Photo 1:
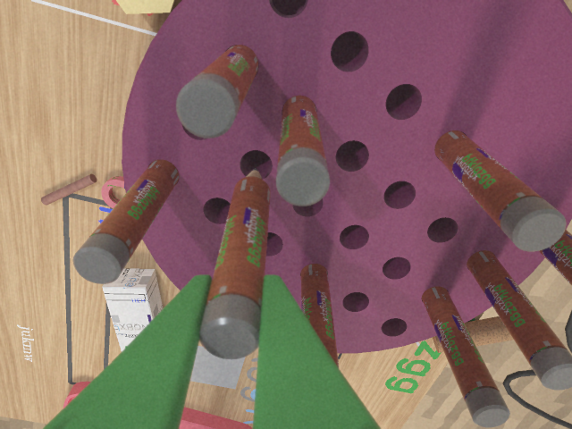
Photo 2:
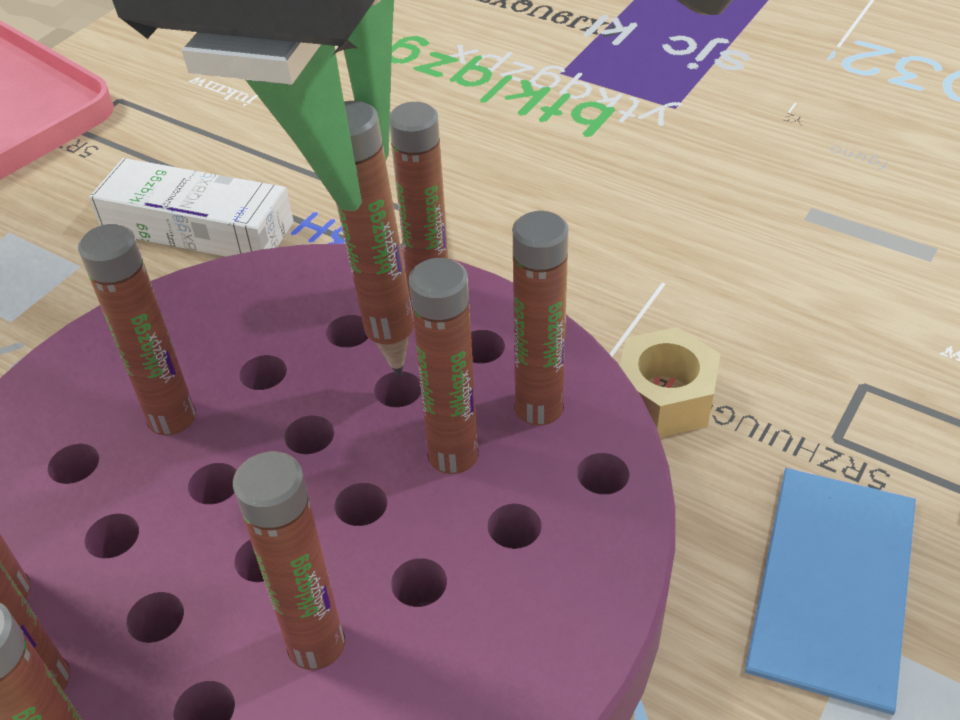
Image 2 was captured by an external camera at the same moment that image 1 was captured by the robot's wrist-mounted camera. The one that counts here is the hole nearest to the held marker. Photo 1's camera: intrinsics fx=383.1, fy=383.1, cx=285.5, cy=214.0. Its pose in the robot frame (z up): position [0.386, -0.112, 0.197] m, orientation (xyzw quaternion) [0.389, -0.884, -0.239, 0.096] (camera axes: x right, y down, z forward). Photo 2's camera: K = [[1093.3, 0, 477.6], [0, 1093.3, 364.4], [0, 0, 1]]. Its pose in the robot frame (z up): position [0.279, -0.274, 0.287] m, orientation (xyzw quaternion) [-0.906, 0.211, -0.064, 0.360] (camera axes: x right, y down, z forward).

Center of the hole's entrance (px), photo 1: (256, 165)
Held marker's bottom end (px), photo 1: (255, 169)
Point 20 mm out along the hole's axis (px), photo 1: (252, 183)
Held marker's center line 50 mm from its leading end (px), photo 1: (245, 233)
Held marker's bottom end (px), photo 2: (399, 375)
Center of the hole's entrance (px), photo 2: (398, 389)
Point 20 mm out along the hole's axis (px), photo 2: (392, 345)
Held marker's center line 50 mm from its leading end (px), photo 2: (375, 254)
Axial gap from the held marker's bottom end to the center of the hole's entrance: 8 mm
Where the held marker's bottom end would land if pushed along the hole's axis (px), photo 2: (401, 391)
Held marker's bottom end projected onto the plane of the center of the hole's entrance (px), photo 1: (257, 163)
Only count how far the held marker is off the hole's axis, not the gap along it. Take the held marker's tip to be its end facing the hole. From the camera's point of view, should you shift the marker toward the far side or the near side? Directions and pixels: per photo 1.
The far side
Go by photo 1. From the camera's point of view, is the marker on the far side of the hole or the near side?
The near side
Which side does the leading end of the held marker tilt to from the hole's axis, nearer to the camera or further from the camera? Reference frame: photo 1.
Nearer
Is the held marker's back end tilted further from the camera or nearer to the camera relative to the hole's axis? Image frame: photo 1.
Further
